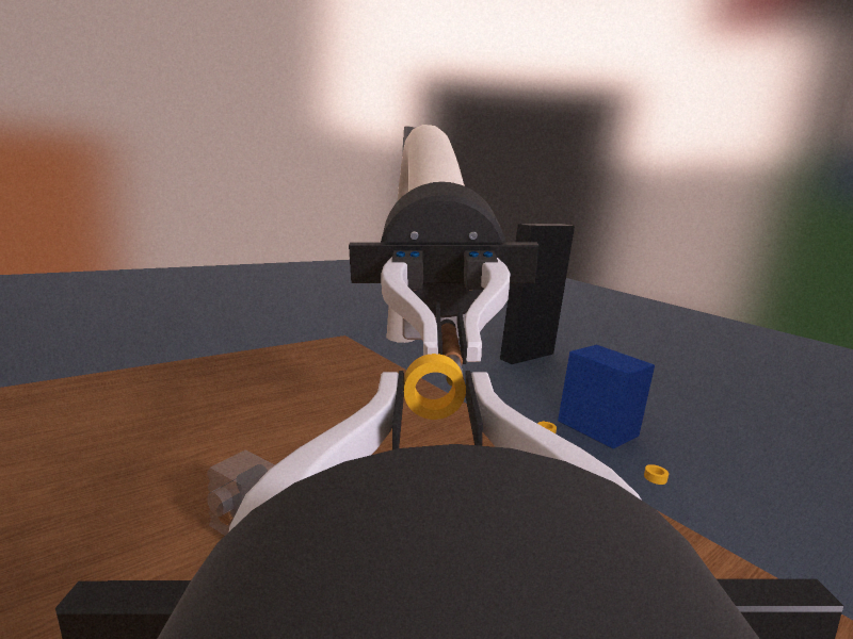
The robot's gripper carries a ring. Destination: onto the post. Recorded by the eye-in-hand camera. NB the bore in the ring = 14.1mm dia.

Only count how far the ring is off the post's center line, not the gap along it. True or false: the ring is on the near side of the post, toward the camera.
True
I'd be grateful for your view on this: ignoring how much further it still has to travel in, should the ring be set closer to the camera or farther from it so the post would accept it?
farther
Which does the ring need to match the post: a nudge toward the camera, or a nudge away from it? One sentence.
It needs a nudge away from the camera.
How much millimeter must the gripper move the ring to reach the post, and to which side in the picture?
8 mm to the right
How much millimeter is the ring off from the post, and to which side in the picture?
8 mm to the left
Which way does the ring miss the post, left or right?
left
